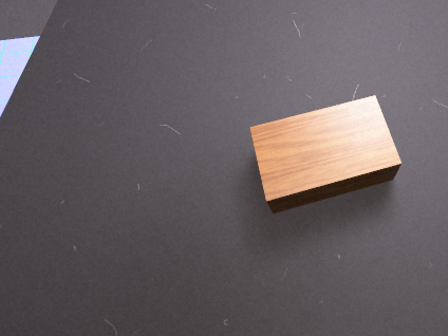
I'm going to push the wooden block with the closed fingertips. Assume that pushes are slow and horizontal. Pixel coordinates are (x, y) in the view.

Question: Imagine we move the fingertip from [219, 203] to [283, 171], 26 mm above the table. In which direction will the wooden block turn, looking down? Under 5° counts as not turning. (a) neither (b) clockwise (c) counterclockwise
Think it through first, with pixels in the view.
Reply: In the view, it goes mostly right.
The center of mass is at [324, 154].
The push's line passes through the center of mass.
Pushing right, through the center of mass, slides it with almost no turn.
Answer: a
